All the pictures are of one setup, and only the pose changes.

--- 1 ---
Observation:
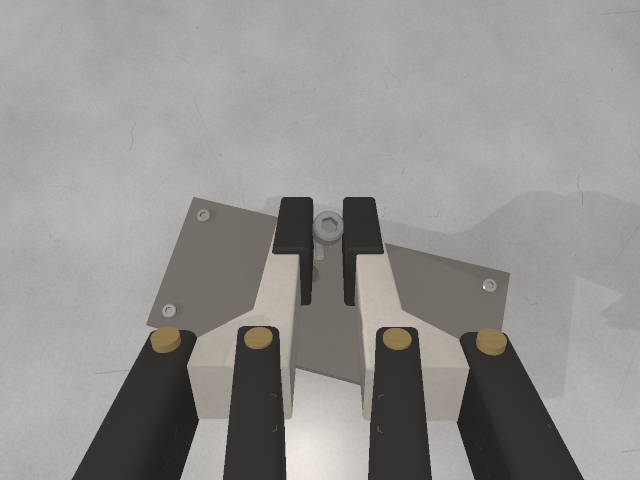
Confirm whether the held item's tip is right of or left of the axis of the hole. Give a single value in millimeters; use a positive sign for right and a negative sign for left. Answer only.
3.1

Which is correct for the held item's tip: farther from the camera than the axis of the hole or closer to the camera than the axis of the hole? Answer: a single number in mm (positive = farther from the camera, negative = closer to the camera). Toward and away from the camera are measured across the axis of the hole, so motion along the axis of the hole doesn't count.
3.1

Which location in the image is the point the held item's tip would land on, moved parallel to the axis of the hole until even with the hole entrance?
[318, 261]

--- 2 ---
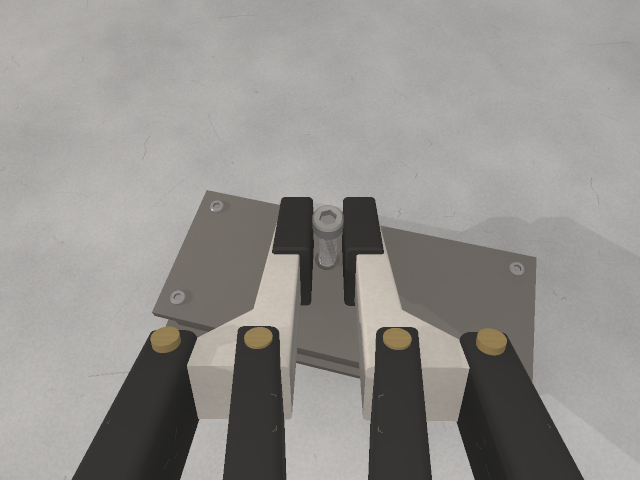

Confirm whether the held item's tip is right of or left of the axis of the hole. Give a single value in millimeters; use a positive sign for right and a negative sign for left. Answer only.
0.0

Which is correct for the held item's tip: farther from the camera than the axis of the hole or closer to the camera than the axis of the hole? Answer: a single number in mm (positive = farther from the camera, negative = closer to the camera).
-1.3

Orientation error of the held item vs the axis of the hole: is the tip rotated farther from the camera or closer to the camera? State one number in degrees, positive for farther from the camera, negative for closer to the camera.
0

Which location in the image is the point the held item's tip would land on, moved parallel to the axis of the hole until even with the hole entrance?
[327, 263]
